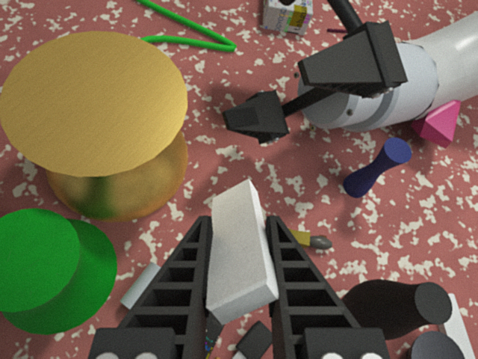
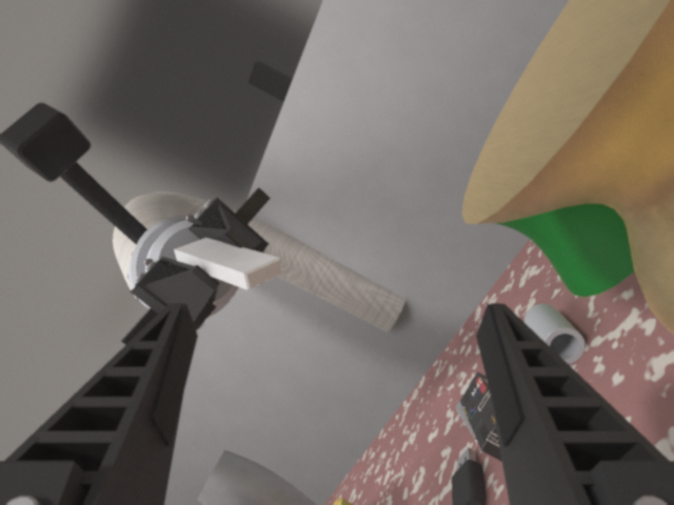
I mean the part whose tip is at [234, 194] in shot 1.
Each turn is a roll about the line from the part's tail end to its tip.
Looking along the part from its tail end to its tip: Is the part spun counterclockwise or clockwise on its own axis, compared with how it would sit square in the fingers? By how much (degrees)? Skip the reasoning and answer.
counterclockwise, 29.9°
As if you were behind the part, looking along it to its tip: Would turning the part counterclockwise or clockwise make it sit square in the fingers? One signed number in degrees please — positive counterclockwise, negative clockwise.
-29.9
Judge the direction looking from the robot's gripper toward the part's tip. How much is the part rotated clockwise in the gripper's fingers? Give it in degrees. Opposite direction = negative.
-29.9
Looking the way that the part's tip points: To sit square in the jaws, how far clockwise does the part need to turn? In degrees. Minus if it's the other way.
+29.9
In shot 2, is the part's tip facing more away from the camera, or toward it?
toward
